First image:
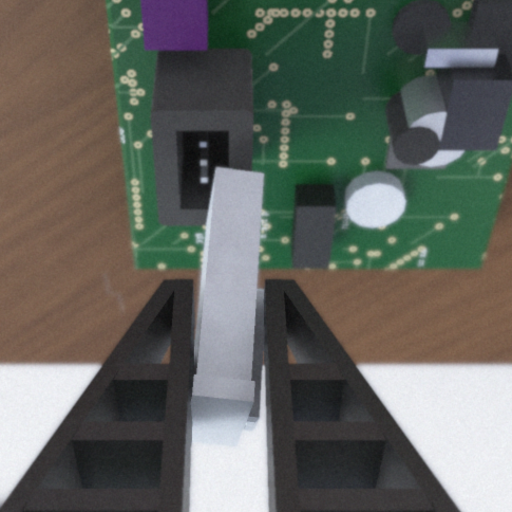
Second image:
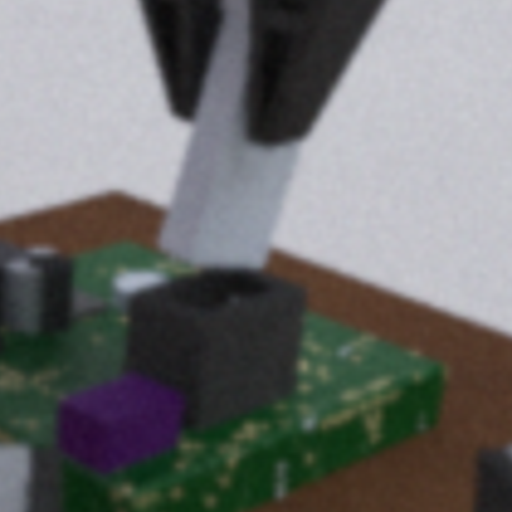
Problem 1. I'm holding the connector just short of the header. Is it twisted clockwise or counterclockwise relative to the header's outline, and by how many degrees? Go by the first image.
Clockwise, 7 degrees.

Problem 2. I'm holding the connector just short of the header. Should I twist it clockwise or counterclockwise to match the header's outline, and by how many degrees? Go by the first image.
Counterclockwise, 7 degrees.

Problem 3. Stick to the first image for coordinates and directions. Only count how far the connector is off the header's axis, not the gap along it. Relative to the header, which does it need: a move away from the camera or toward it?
toward

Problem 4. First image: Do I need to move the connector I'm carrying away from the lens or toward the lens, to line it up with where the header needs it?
I need to move it toward the lens.

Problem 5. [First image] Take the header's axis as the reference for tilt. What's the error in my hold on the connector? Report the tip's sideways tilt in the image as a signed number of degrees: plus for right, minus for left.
4°

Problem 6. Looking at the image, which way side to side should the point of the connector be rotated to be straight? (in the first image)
Left

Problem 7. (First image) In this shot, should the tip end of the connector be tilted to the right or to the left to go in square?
It should be tilted to the left.

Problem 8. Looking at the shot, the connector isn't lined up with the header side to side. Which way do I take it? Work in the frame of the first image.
Left

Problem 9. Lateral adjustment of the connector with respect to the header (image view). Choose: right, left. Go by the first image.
Left

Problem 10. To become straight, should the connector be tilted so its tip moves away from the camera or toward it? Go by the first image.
It should be tilted so its tip moves away from the camera.

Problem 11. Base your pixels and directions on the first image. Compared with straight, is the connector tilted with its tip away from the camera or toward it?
It's tilted with its tip toward the camera.

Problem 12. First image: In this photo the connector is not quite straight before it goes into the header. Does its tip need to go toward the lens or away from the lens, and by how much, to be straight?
Away from the lens, 13°

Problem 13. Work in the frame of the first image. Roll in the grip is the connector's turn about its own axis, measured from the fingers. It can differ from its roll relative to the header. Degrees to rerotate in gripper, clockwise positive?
-7°

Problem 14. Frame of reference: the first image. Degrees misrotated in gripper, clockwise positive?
+7°
